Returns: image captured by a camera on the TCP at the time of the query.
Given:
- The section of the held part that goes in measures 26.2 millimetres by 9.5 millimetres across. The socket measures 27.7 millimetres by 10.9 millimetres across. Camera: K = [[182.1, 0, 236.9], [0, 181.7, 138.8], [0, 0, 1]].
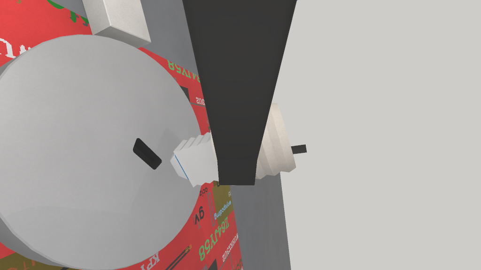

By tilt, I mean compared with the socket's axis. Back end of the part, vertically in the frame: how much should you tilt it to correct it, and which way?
7°, down
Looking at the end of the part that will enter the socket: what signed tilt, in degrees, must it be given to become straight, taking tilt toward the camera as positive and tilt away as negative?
-7°
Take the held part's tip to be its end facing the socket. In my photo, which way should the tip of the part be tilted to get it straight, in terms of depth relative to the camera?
Away from the camera
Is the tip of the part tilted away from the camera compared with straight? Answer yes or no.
no
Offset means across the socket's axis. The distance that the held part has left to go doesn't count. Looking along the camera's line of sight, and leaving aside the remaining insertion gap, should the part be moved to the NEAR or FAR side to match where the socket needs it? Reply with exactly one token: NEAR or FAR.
NEAR
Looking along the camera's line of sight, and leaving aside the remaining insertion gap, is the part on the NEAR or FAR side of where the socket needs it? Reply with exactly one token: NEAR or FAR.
FAR
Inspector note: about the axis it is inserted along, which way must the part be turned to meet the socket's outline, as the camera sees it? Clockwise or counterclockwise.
counterclockwise
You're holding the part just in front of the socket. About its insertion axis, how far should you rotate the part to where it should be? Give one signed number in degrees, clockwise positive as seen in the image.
-20°
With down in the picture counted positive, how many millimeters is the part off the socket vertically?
11.2 mm
